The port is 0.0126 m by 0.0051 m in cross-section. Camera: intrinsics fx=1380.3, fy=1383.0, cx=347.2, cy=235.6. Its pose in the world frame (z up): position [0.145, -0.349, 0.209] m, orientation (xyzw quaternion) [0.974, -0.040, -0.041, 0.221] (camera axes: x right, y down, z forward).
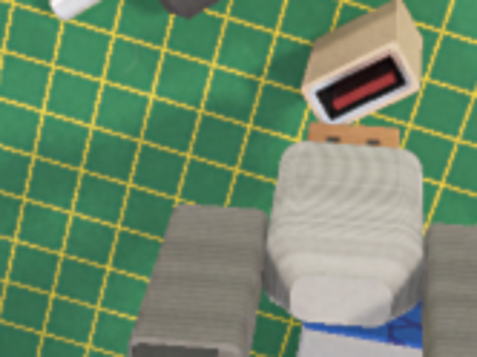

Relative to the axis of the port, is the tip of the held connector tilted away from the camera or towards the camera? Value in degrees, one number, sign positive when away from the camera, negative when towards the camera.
-1.1
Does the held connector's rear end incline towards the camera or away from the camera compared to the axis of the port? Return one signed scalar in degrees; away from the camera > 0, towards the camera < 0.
1.1
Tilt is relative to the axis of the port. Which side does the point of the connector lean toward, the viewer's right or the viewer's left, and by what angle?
The viewer's left, 1.8°
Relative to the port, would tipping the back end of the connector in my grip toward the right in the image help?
No
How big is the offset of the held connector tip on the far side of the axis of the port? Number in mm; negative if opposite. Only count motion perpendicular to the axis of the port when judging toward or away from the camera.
2.4
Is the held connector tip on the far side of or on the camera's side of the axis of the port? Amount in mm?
Far side, 2.4 mm
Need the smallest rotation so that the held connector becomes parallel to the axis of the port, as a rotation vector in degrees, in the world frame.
[-1, -1, 0]
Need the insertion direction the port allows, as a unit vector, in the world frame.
[0.00, 0.00, -1.00]
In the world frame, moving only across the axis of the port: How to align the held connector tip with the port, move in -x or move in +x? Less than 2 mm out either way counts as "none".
none
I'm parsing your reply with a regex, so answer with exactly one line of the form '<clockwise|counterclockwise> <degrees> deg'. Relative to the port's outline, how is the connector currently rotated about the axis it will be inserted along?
clockwise 32.5 deg
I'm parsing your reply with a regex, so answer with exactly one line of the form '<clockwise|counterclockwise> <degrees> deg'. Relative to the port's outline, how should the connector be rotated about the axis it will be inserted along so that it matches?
counterclockwise 32.5 deg
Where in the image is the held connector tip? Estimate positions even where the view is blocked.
(353, 139)
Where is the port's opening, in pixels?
(360, 88)
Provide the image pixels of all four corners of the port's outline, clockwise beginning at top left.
(313, 92), (391, 53), (407, 84), (330, 122)
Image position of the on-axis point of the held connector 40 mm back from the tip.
(342, 284)
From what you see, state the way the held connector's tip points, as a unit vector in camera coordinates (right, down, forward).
[0.03, -0.45, 0.89]
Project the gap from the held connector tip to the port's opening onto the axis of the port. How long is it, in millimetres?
14.0 mm
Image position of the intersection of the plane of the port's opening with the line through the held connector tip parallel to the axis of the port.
(359, 103)
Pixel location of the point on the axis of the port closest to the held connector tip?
(354, 123)
